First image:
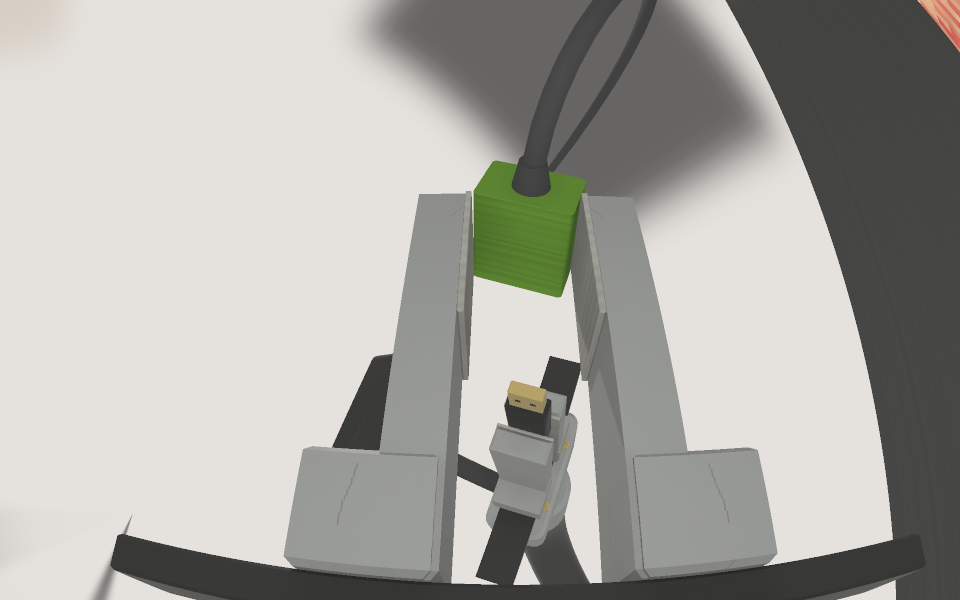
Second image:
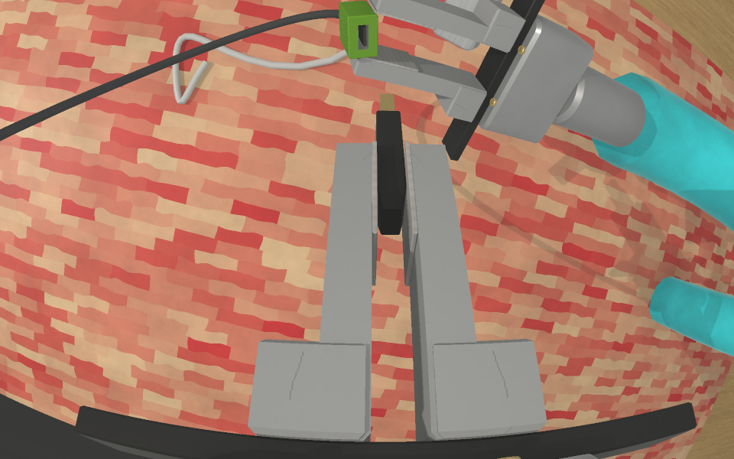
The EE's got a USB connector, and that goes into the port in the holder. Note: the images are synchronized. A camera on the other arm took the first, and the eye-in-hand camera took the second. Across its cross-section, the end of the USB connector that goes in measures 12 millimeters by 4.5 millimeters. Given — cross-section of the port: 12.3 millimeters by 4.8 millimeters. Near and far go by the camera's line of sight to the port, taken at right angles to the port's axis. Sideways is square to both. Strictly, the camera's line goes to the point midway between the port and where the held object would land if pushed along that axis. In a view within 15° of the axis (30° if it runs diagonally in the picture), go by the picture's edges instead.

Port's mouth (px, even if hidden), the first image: (524, 268)
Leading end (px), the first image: (526, 390)
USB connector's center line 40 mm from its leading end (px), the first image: (530, 427)
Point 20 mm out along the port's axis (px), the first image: (519, 323)
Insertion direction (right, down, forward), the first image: [0.00, -0.68, -0.73]
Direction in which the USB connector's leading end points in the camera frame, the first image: [-0.11, -0.52, -0.85]
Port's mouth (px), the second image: (363, 37)
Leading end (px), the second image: (386, 108)
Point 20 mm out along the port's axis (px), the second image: (373, 54)
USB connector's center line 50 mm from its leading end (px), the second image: (391, 219)
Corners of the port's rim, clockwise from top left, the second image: (357, 25), (368, 24), (368, 49), (358, 50)
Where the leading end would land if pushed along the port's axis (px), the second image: (353, 45)
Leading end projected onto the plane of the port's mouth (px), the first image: (543, 260)

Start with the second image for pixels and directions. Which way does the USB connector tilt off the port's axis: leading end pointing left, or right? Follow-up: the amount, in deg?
Right, 13.2°

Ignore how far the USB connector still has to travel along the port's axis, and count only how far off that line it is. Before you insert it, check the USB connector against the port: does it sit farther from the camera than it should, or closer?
Farther

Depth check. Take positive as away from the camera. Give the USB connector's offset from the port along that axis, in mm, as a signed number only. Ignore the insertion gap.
+1.1
